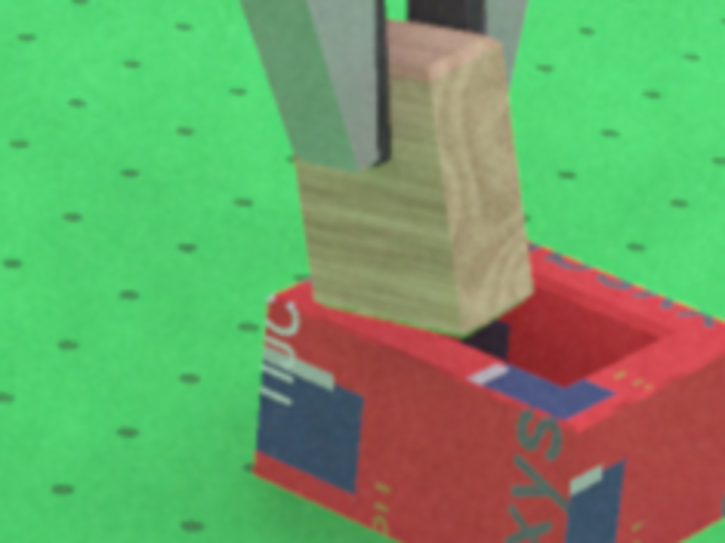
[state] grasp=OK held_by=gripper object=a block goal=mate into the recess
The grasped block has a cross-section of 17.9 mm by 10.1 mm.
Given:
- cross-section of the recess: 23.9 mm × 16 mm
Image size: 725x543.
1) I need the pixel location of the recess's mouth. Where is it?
x=514, y=313
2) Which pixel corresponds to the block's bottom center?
x=424, y=305
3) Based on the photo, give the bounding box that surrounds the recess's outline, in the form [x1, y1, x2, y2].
[364, 248, 664, 382]
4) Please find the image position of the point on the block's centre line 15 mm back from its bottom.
x=404, y=155
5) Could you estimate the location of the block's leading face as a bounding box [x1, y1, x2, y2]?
[329, 273, 520, 338]
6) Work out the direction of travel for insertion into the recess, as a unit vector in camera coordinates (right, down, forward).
[-0.11, 0.91, 0.40]
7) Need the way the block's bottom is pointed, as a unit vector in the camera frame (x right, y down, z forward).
[0.10, 0.92, 0.38]
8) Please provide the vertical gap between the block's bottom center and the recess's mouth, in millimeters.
6.2
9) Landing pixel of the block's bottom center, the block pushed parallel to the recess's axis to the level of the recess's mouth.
x=418, y=364
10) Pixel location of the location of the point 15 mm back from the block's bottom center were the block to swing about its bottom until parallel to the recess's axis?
x=438, y=157
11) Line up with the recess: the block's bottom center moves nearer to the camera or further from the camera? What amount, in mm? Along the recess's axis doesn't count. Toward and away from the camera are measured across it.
12.8 mm further
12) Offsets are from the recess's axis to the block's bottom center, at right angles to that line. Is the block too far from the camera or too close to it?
Too close to the camera, by 12.8 mm.
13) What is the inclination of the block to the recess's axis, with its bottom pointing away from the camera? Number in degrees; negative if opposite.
-2
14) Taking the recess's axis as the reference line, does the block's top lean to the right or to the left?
left
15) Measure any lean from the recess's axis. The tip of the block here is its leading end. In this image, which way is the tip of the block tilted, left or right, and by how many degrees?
Right, 12 degrees
